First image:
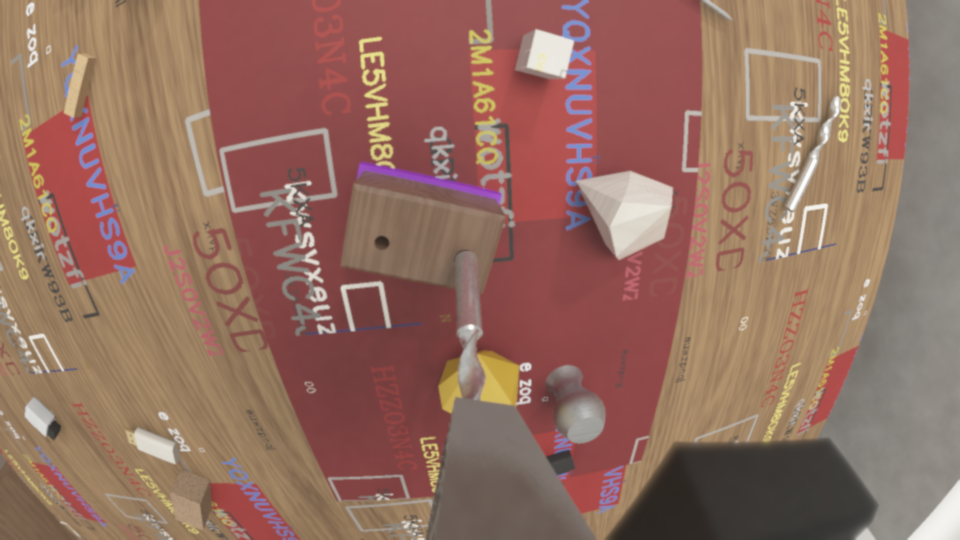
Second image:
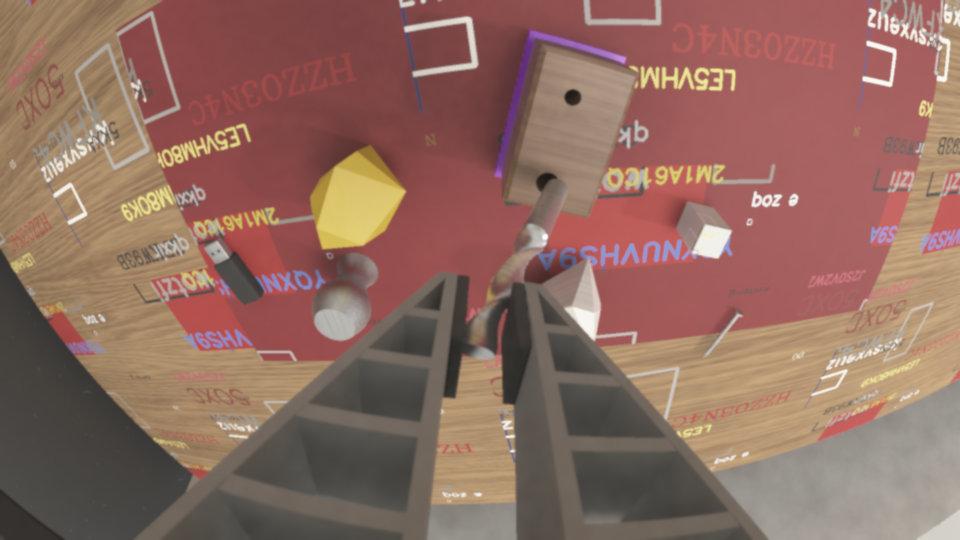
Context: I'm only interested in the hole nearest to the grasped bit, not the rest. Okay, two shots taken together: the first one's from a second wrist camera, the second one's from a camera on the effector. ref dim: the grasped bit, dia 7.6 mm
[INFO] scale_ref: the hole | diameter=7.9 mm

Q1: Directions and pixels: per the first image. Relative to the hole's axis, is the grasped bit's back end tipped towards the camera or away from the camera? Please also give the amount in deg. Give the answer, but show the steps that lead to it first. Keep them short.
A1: Leading end at x=465, y=257
50 mm back along its center line: x=471, y=378
If it were straight, that would be at x=483, y=336
The difference has a component of 43.9 px away from the camera
At about 3.06 px/mm, that's 43.9 / 3.06 = 14.3 mm
Its back end leans asin(14.3 / 50) = 17° that way, so its leading end points towards the camera
So: Away, 17°
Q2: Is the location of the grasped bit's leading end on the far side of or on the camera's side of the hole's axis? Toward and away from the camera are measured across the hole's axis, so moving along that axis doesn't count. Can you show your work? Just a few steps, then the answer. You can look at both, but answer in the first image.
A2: The first image: leading end at x=465, y=257, hole at x=464, y=259
The second image: leading end at x=557, y=188, hole at x=547, y=183
Let g be the gap along the axis, d the offset away from the first image's camera, and s the offset to the right in the first image
s ≈ 0.5 mm
In the first image it looks -0.6 mm out along the axis: 0.4 g + 0.92 d = -0.6
In the second image it looks 2.6 mm out along the axis: 0.43 g - 0.04 d + 0.9 s = 2.6
Solving: g = 4.7 mm, d = -2.7 mm
So: Camera's side
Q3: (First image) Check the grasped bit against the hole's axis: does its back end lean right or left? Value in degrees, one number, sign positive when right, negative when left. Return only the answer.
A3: -6
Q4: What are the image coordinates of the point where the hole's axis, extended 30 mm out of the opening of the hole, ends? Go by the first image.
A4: x=473, y=298
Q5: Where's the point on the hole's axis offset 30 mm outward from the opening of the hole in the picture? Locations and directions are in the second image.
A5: x=558, y=228
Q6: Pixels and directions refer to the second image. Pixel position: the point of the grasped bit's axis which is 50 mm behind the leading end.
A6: x=516, y=269
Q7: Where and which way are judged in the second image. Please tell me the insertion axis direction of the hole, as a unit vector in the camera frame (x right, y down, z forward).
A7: [0.04, -0.60, 0.80]
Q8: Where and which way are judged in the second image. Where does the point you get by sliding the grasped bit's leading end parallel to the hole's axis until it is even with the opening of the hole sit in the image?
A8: x=555, y=182
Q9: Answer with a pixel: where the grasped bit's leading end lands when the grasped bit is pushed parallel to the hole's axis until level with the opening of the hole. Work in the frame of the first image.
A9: x=464, y=252
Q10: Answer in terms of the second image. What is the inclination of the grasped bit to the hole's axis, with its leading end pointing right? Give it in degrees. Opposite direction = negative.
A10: 16
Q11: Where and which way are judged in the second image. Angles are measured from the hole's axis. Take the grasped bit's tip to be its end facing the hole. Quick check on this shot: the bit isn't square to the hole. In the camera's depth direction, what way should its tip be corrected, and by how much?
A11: Toward the camera, 8°
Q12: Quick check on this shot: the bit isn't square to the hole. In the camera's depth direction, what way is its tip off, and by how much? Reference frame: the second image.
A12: Away from the camera, 8°
